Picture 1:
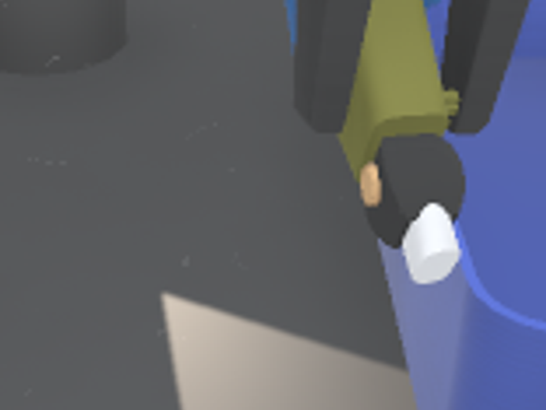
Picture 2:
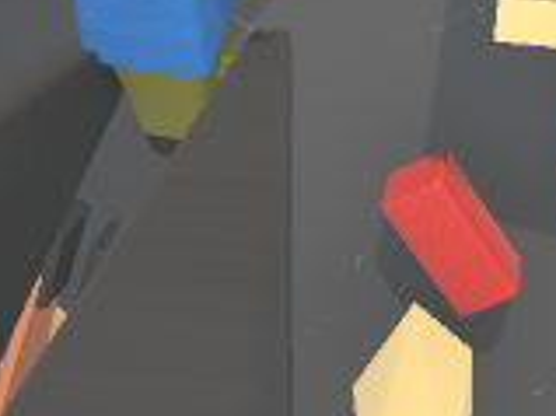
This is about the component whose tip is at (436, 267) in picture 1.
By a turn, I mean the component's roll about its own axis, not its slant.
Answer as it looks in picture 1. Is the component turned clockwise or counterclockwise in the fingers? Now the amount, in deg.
9° counterclockwise

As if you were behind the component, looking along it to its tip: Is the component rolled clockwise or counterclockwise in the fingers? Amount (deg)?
9° clockwise
